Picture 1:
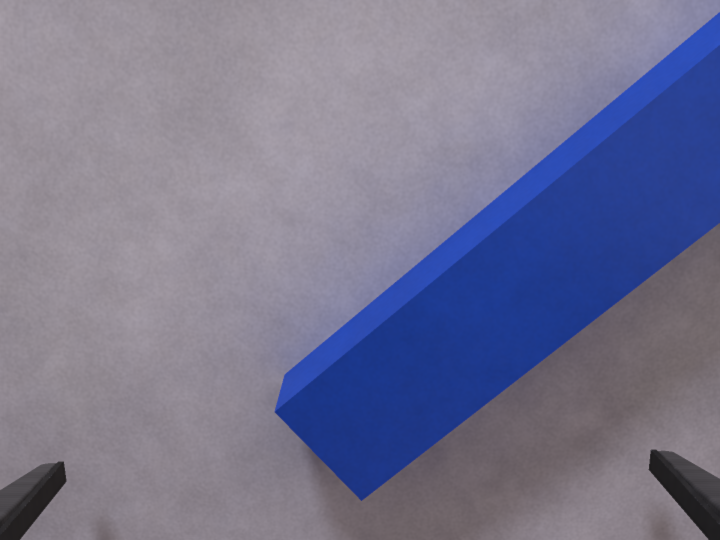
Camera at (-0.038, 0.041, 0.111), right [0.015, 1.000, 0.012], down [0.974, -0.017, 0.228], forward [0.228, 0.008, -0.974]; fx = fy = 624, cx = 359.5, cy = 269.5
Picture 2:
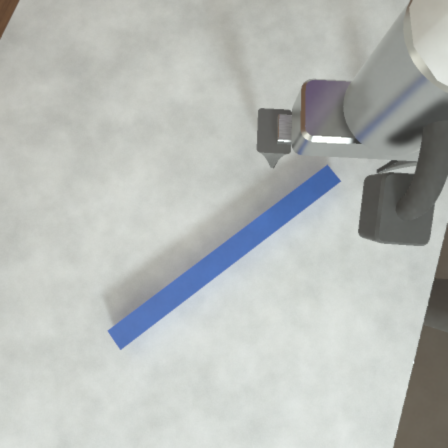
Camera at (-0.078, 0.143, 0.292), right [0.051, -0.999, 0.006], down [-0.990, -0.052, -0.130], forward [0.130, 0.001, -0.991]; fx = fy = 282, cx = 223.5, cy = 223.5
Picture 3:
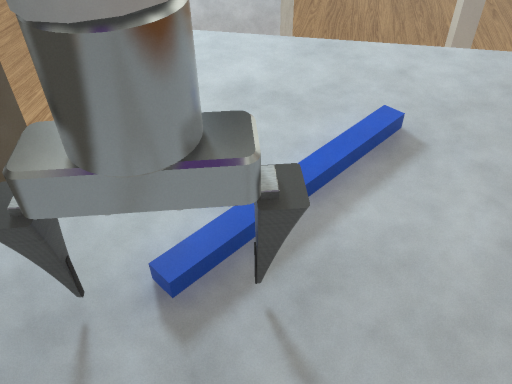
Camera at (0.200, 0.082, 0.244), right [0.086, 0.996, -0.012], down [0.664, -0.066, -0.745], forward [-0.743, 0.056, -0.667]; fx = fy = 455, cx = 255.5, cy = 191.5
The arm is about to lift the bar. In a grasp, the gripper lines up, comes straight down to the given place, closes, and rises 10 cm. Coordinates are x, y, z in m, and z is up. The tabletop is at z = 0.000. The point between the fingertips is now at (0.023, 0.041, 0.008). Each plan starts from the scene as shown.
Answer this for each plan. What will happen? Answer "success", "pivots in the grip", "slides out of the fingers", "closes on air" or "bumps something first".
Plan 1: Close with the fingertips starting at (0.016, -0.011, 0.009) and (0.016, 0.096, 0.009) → slides out of the fingers
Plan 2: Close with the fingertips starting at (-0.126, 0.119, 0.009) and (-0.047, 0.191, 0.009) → success
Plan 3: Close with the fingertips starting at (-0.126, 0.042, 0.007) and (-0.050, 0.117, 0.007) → bumps something first
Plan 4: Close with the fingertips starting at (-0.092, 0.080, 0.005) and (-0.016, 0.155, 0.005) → success
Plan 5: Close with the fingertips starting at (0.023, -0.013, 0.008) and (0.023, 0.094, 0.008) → slides out of the fingers
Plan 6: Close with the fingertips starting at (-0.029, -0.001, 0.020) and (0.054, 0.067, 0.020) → closes on air
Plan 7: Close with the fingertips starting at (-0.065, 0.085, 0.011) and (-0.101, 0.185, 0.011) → bumps something first
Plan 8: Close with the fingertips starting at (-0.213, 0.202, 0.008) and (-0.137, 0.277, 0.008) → closes on air
